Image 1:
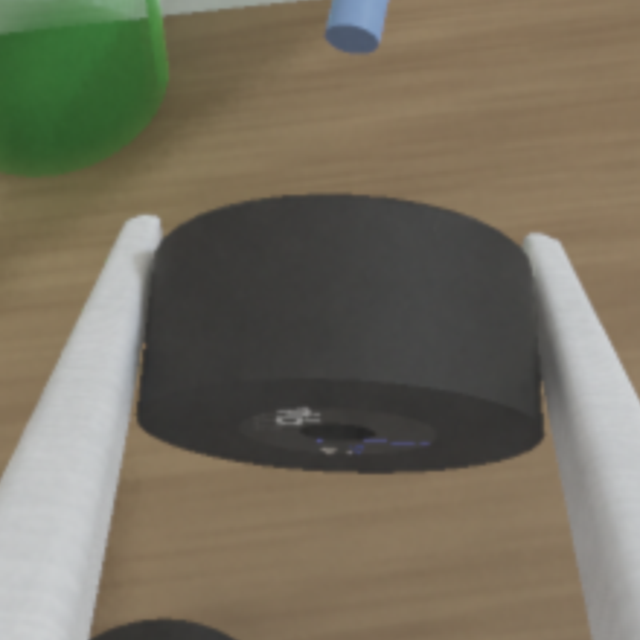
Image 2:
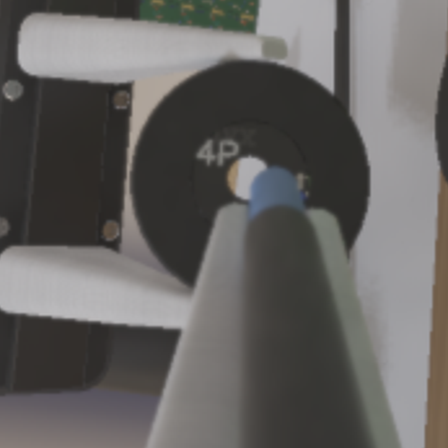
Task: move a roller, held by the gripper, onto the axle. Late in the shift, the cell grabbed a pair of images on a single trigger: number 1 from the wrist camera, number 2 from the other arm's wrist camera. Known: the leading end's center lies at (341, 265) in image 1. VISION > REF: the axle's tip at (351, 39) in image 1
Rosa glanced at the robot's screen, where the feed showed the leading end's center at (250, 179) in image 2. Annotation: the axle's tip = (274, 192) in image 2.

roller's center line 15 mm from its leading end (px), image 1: (338, 404)
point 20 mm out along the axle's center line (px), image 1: (321, 180)
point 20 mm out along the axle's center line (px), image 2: (271, 167)
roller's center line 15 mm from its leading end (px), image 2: (249, 178)
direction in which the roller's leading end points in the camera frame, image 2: [-0.01, -0.16, -0.99]
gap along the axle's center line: 31 mm
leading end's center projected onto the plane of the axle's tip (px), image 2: (250, 221)
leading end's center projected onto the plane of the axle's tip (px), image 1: (387, 33)

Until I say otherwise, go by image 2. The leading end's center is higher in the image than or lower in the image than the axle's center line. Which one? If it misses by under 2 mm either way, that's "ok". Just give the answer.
lower

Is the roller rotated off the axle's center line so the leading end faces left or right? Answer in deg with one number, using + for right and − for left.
1

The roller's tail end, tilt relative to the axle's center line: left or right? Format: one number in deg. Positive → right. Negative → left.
-1

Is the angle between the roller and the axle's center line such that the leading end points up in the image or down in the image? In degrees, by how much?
up, 10 deg

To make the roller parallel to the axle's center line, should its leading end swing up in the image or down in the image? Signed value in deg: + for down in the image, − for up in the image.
10

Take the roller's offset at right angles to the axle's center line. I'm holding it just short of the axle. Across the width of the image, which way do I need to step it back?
To the right.

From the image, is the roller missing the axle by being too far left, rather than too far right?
Yes
